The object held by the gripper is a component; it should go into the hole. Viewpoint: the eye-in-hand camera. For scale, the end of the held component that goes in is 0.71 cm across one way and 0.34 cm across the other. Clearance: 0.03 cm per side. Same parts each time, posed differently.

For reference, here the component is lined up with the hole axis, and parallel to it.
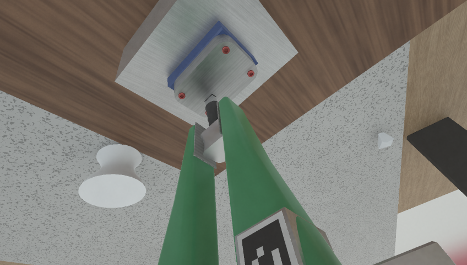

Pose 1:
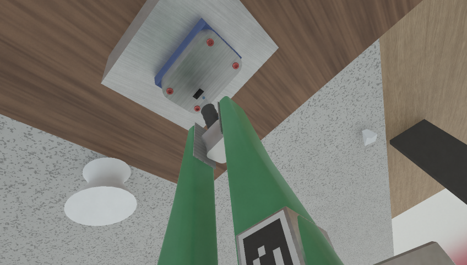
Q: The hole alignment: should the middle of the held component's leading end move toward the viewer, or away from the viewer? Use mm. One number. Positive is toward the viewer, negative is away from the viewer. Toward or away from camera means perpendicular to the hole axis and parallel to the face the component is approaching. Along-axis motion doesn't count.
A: +4.2

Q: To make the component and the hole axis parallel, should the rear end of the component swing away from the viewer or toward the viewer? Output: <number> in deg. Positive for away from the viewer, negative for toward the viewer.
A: -3
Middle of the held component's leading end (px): (204, 103)

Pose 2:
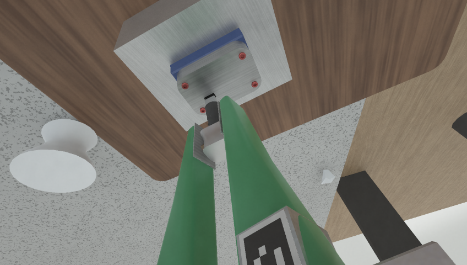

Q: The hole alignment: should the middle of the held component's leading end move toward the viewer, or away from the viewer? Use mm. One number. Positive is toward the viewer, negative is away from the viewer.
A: 0.0

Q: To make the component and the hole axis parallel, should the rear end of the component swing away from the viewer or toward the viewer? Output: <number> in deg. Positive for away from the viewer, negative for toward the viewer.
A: 0
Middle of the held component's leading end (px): (210, 99)

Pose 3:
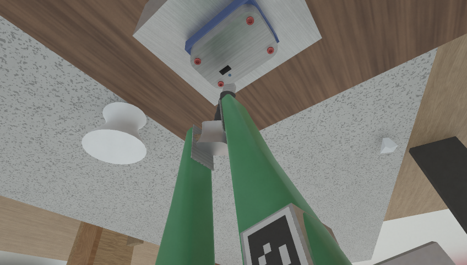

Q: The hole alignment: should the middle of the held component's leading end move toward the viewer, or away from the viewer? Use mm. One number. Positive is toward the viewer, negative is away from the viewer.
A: +3.2

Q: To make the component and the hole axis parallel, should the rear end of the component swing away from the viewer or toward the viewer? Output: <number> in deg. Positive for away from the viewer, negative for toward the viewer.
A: -9
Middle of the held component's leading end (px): (230, 85)
